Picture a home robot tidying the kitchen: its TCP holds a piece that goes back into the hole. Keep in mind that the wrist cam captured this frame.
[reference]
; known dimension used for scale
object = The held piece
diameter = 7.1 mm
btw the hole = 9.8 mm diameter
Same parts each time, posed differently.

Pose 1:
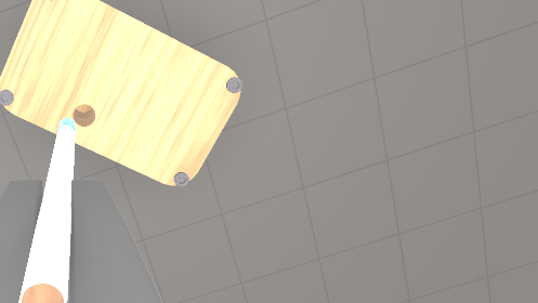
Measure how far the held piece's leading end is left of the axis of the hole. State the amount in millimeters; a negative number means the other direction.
7.3
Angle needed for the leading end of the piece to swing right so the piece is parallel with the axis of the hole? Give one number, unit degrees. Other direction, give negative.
0
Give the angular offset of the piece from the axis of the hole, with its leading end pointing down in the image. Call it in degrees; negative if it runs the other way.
0

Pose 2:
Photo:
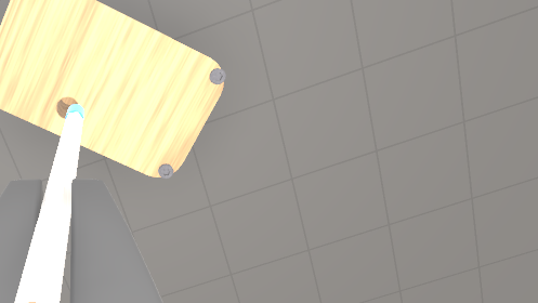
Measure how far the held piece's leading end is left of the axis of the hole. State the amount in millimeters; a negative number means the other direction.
-3.9
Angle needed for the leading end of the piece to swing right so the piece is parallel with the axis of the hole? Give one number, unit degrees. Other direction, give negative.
-2
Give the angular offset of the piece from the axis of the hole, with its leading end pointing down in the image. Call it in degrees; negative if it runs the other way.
-3

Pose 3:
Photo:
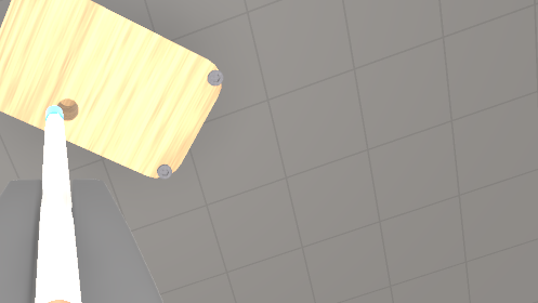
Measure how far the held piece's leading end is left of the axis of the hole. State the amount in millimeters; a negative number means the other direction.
5.4
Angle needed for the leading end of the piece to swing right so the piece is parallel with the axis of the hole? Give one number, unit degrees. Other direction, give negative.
2
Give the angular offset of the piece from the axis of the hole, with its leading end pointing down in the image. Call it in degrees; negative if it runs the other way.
-2
